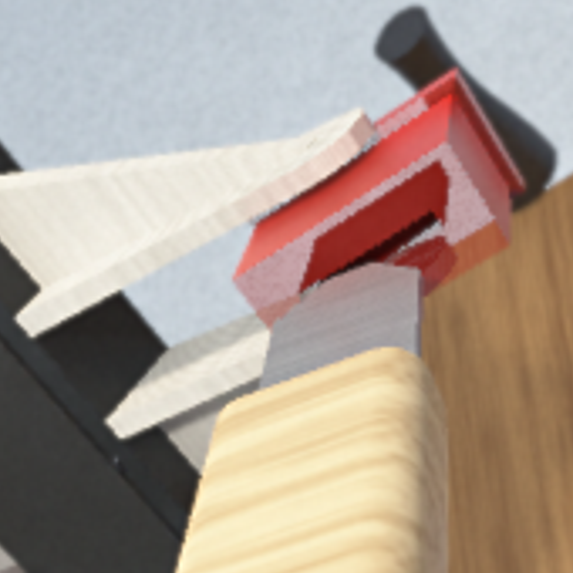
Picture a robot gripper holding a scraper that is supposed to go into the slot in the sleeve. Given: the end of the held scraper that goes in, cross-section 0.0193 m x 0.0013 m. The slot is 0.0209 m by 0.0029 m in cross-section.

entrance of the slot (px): (369, 263)
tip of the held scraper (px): (351, 273)
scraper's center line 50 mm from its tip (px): (322, 494)
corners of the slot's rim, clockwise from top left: (296, 295), (431, 210), (444, 230), (310, 313)
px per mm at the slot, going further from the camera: 7.6
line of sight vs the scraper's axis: 24°
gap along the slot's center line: 2.8 mm
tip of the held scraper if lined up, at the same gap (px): (367, 271)
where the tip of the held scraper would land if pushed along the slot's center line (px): (353, 265)
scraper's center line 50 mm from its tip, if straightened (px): (301, 470)
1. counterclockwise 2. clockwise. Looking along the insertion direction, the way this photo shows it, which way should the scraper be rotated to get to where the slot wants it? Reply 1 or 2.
1
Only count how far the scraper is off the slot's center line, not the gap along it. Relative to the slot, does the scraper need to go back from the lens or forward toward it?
Forward toward the lens, 0.9 mm.
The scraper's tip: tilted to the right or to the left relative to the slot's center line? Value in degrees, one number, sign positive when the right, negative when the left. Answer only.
-3
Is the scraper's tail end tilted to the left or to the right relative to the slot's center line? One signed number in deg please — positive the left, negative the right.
-3
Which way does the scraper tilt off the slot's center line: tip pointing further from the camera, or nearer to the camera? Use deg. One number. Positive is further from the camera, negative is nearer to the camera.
-2
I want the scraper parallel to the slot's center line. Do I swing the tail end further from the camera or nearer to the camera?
nearer
